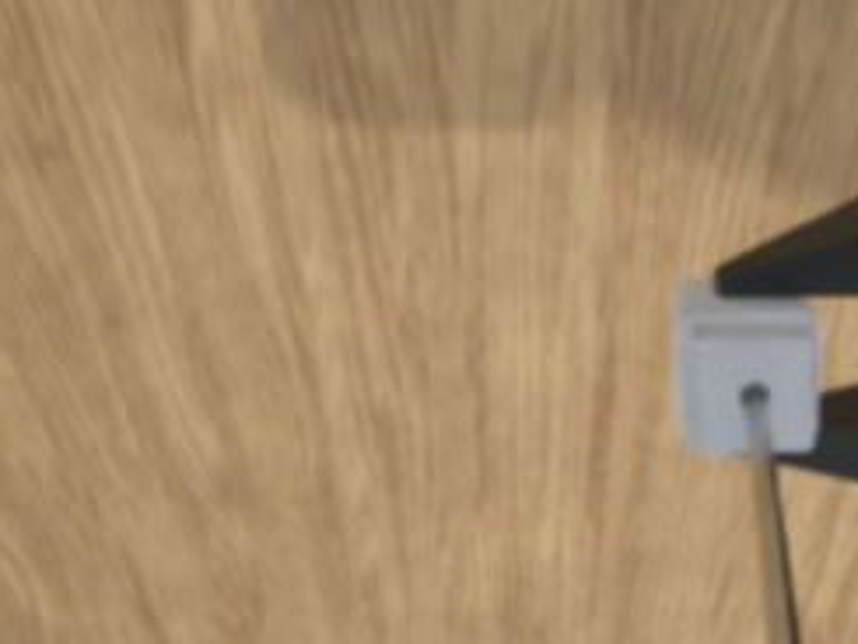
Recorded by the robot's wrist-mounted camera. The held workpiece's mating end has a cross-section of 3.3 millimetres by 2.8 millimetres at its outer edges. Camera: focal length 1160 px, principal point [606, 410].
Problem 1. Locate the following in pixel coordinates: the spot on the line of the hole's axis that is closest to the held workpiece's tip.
[755, 398]
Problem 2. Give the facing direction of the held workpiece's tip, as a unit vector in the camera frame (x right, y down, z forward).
[0.06, -0.46, 0.88]
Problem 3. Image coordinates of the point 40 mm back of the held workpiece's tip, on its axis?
[778, 598]
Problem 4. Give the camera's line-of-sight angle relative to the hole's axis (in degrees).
23°
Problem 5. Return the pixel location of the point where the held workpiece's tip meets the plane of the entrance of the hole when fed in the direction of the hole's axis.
[755, 407]
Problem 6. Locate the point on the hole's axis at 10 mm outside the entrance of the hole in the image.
[765, 427]
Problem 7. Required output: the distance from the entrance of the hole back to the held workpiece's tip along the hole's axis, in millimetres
0.3 mm
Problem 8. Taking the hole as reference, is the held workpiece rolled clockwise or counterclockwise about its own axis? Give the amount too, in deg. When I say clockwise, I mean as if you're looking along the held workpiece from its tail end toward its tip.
Hard to tell from this view: probably between 23° clockwise and 12° counterclockwise. A closer look or another angle would help.
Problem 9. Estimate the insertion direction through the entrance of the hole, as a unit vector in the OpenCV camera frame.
[-0.01, -0.37, 0.93]
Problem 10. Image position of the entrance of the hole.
[755, 397]
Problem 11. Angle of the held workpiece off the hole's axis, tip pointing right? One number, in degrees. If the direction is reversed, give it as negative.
5
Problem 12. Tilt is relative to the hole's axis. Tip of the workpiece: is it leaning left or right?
Right.
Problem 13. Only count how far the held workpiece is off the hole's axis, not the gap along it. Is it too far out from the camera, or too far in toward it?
Too far out from the camera, 1.3 mm.
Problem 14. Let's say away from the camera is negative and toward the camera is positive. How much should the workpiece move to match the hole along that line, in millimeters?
+1.3 mm
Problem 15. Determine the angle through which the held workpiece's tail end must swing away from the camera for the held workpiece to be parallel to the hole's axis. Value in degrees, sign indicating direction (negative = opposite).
-4
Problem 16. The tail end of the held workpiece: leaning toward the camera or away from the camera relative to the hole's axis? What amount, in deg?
away, 4°
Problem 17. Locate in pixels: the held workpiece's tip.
[755, 407]
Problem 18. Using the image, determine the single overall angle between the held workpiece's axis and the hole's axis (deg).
7°
